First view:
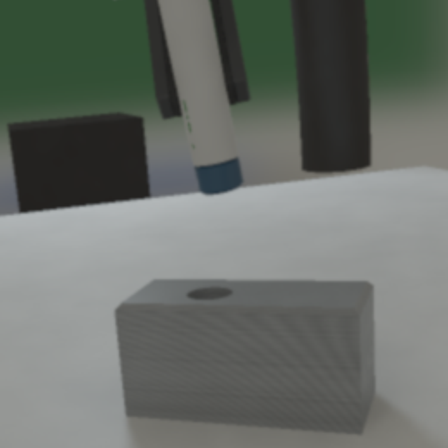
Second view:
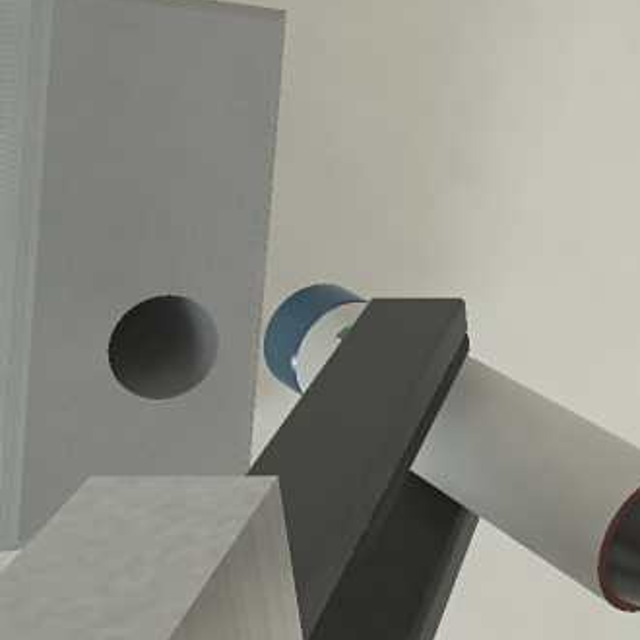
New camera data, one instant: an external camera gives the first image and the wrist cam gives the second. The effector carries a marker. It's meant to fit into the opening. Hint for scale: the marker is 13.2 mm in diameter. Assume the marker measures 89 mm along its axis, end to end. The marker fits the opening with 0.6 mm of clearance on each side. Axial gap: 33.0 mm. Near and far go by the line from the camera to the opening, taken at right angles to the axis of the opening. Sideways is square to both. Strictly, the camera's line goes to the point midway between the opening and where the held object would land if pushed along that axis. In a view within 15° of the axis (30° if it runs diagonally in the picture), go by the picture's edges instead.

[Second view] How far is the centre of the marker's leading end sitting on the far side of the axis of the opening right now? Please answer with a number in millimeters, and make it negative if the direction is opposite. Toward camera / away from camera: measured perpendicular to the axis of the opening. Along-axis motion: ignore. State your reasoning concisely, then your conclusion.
The second view: leading end at (312, 334), opening at (165, 347)
The first view: leading end at (222, 189), opening at (209, 293)
Let g be the gap along the axis, d the offset away from the second view's camera, and s the offset downward in the second view
s ≈ -9.8 mm
In the second view it looks 12.7 mm out along the axis: 0.37 g + 0.93 d + 0.06 s = 12.7
In the first view it looks 29.6 mm out along the axis: 0.96 g - 0.18 d + 0.2 s = 29.6
Solving: g = 33.1 mm, d = 1.1 mm
Answer: 1.1
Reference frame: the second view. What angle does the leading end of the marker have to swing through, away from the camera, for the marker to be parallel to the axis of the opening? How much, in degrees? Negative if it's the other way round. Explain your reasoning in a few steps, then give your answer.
Leading end at (312, 334)
50 mm back along its center line: (568, 489)
If it were straight, that would be at (538, 437)
The difference has a component of 54.2 px away from the camera
At about 8.47 px/mm, that's 54.2 / 8.47 = 6.4 mm
Its back end leans asin(6.4 / 50) = 7° that way, so its leading end points toward the camera
Answer: 7
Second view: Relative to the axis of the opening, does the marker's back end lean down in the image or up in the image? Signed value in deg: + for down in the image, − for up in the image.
3
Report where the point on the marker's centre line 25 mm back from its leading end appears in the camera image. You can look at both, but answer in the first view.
(204, 103)
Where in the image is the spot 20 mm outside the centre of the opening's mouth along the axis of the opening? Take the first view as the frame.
(204, 230)
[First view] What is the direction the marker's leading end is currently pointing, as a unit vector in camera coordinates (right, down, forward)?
[0.22, 0.93, 0.31]
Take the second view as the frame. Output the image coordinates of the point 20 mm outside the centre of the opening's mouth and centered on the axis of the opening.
(219, 379)
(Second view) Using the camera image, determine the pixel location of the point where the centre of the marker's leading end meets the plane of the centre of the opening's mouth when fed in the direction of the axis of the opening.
(212, 288)
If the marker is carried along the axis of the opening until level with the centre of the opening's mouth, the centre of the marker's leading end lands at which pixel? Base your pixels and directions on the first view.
(229, 299)
